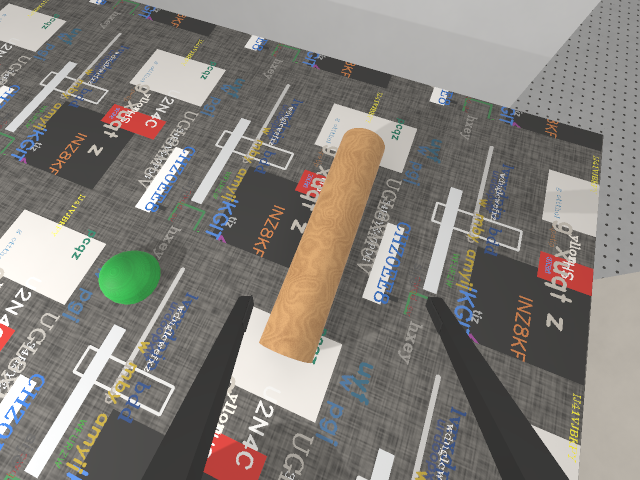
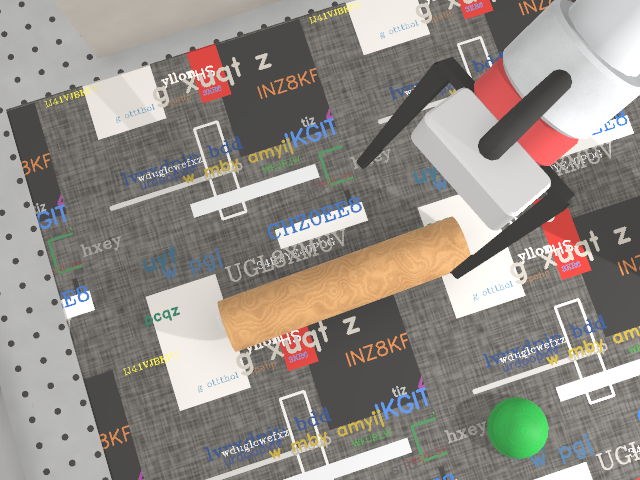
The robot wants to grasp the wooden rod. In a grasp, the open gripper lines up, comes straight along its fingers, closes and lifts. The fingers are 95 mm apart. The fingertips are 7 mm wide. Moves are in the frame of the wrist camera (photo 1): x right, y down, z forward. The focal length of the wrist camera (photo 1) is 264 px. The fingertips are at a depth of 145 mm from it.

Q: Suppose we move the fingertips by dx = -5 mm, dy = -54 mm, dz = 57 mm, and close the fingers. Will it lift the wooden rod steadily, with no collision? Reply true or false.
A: false

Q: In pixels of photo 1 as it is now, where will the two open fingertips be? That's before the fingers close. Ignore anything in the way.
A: (265, 211) and (389, 212)

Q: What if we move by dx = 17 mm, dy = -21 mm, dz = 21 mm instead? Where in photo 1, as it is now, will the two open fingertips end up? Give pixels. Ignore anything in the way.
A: (289, 258) and (441, 259)

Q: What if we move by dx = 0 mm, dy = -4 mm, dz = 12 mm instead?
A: (258, 287) and (418, 288)

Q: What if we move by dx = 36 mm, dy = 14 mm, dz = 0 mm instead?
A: (318, 324) and (491, 326)

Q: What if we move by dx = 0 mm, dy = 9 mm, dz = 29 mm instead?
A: (264, 302) and (408, 304)

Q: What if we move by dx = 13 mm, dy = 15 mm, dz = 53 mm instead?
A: (288, 303) and (415, 304)

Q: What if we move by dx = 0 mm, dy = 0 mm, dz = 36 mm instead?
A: (266, 287) and (405, 288)

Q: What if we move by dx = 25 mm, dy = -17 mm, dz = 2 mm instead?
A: (299, 268) and (470, 269)

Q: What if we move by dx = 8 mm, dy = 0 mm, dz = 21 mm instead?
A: (274, 292) and (425, 293)
